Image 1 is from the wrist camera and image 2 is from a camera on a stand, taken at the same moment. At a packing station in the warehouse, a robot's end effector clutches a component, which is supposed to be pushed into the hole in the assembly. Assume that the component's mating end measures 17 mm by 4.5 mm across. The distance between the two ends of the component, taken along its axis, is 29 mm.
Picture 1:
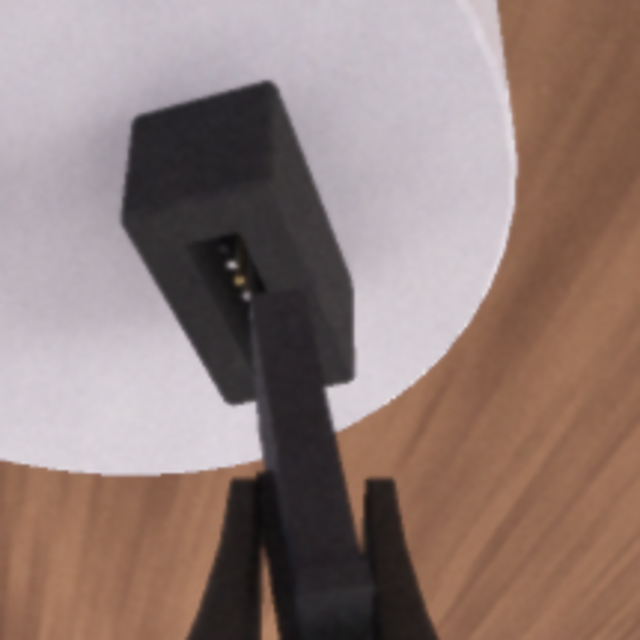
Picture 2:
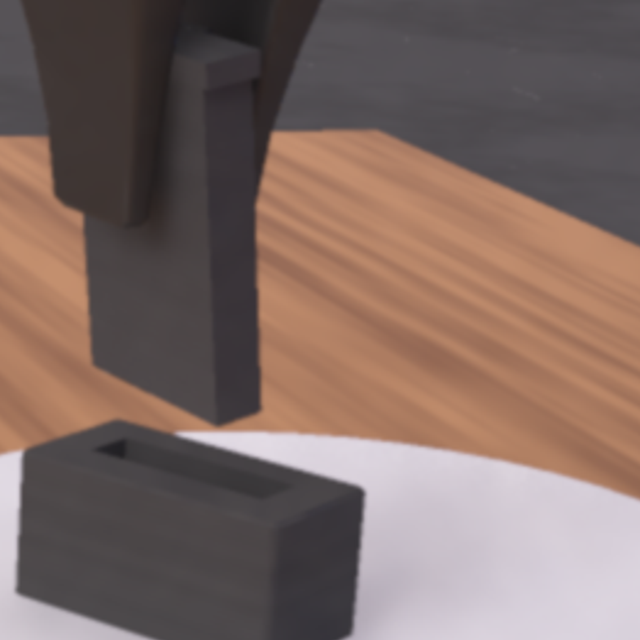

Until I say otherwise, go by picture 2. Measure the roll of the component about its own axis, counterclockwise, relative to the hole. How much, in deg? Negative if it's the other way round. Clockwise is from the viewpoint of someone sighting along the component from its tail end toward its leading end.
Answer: -17

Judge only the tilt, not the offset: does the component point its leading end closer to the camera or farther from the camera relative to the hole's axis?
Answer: farther

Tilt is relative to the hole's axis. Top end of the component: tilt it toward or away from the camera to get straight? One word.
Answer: away

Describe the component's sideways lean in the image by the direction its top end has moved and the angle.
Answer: Left, 6°

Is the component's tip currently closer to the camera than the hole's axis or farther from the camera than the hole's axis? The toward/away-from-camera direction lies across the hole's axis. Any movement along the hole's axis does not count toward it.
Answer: closer

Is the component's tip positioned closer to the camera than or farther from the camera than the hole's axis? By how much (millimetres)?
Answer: closer, 3 mm
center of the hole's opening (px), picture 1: (246, 308)
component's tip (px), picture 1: (279, 362)
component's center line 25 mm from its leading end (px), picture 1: (325, 606)
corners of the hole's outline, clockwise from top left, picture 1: (184, 244), (239, 231), (302, 364), (253, 374)
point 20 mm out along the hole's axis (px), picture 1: (239, 489)
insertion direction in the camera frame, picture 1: [0.00, -0.85, 0.52]
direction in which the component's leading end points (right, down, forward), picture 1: [-0.15, -0.83, 0.54]
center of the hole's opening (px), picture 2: (192, 467)
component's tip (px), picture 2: (174, 390)
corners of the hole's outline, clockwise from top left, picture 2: (90, 449), (126, 437), (297, 486), (262, 499)
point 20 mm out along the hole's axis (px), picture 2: (208, 229)
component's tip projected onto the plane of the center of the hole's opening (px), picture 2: (169, 476)
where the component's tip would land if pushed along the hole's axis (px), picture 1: (280, 300)

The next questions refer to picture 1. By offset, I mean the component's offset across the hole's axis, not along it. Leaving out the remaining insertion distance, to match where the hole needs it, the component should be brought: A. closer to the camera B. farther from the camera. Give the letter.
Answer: B

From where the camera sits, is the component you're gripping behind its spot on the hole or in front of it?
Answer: In front
